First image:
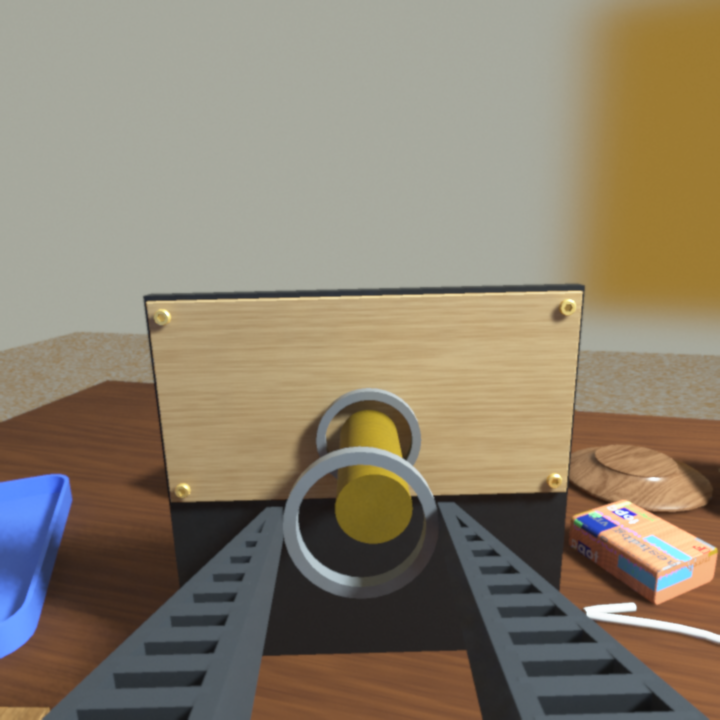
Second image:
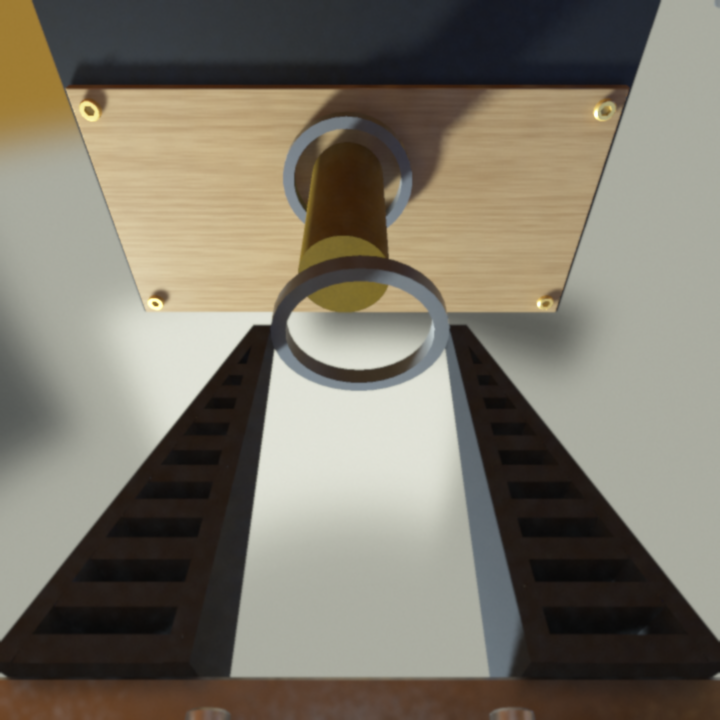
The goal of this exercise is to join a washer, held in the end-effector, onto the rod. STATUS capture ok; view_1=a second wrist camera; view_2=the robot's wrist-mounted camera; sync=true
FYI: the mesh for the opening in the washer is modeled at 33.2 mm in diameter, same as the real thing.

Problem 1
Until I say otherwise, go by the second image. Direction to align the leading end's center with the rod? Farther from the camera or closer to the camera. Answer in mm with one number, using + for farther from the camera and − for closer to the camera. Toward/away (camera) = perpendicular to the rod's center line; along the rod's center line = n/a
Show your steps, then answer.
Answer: The second image: leading end at (359, 323), rod at (344, 276)
The first image: leading end at (360, 519), rod at (373, 509)
Let g be the gap along the axis, d the offset away from the second image's camera, and s the offset to the right in the second image
s ≈ 3.9 mm
In the second image it looks 10.5 mm out along the axis: 0.57 g + 0.82 d - 0.02 s = 10.5
In the first image it looks 2.2 mm out along the axis: 0.51 g - 0.86 d - 0.06 s = 2.2
Solving: g = 12.2 mm, d = 4.4 mm
=> -4.4
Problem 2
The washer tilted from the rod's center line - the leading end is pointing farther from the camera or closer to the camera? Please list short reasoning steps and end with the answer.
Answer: Leading end at (359, 323)
10 mm back along its center line: (360, 356)
If it were straight, that would be at (359, 353)
The difference has a component of 3.3 px farther from the camera
At about 3.36 px/mm, that's 3.3 / 3.36 = 1.0 mm
Its back end leans asin(1.0 / 10) = 6° that way, so its leading end points closer to the camera
=> closer
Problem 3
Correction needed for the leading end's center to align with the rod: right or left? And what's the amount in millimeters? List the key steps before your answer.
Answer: Leading end at (359, 323), rod at (344, 276)
Gap along the axis ≈ 12.2 mm
Pushed straight on, it lands at (359, 291)
Its miss has a component of 16.0 px right
Scale that way ≈ 4.11 px/mm
Offset = 16.0 / 4.11 = 3.9 mm
=> left, 3.9 mm
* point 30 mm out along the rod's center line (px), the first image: (378, 577)
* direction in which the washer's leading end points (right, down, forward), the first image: [0.00, -0.15, 0.99]
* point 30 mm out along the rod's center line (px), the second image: (340, 363)
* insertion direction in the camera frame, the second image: [0.00, -0.69, 0.72]
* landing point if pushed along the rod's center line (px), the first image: (360, 495)
